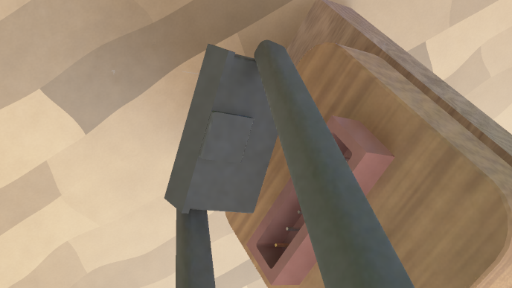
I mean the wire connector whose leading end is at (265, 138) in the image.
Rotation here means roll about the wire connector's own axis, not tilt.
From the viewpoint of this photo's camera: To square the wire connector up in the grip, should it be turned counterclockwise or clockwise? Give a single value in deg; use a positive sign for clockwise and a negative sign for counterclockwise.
+20
